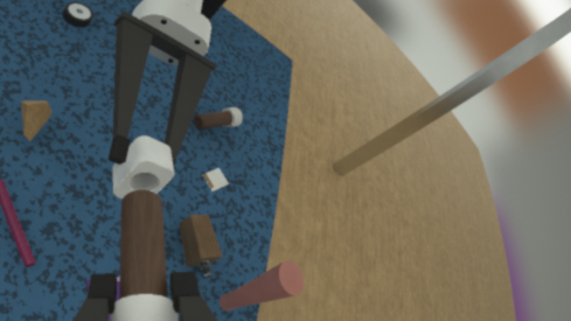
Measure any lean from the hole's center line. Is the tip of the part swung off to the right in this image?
Yes.
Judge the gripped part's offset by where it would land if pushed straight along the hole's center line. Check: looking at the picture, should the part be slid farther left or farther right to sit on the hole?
Farther right
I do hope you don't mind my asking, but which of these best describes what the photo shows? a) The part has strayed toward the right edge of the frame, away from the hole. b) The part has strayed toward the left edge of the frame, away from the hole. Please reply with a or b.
b
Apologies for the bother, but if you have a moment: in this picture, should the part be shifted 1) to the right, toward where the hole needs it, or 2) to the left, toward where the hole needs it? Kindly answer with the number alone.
1
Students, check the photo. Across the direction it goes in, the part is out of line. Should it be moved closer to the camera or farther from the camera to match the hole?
Farther
